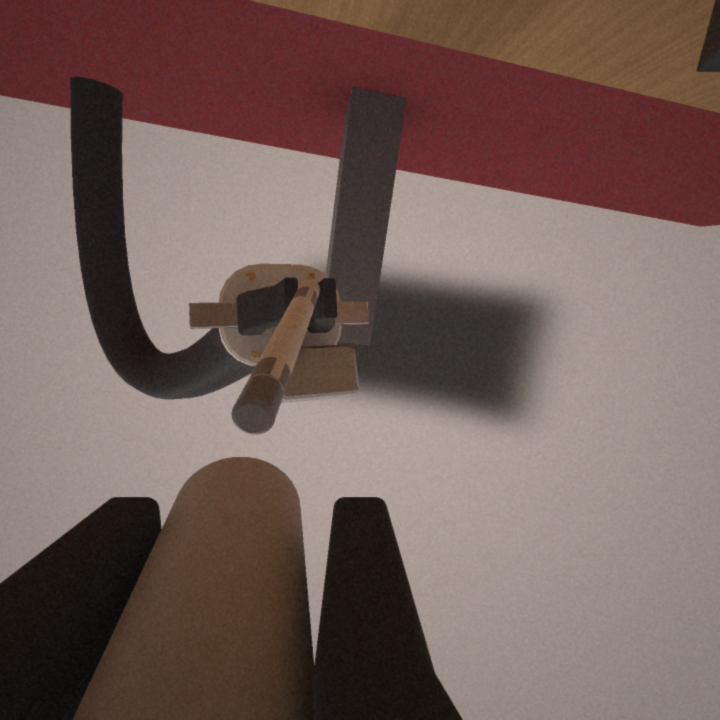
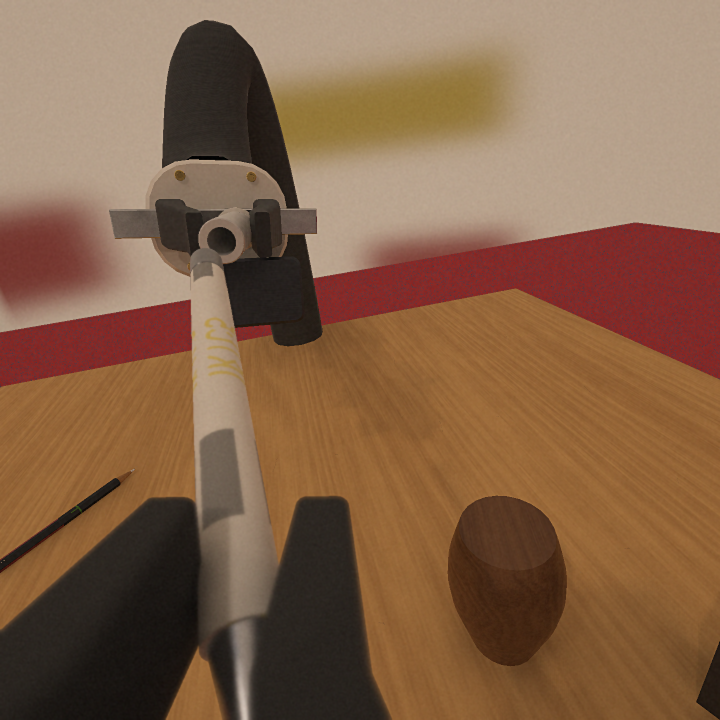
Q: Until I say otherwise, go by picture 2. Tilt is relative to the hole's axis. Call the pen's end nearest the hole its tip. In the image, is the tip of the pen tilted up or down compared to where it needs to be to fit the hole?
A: up
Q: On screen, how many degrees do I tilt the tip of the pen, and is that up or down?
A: 12°, down
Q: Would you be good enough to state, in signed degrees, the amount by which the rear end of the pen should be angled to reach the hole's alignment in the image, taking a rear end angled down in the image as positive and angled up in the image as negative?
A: -12°
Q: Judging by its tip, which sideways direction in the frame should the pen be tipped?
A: Right
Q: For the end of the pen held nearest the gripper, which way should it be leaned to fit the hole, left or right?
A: left
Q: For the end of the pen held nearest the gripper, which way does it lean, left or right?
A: right
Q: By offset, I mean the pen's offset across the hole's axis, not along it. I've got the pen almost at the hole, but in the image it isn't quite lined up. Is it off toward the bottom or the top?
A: bottom
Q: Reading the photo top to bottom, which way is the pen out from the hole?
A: Toward the bottom
